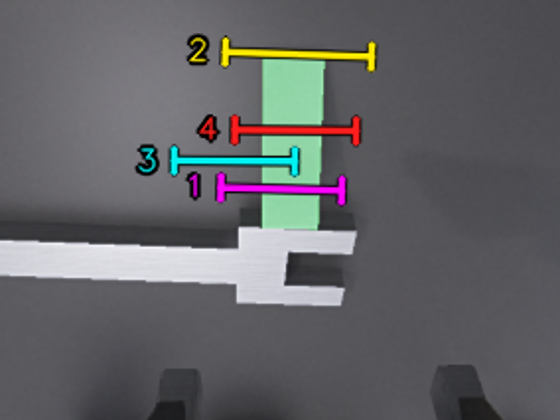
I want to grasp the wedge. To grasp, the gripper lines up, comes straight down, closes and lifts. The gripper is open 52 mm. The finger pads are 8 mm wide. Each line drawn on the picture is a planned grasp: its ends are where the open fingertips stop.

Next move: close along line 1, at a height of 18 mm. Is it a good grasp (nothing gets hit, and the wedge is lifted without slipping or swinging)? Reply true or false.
true
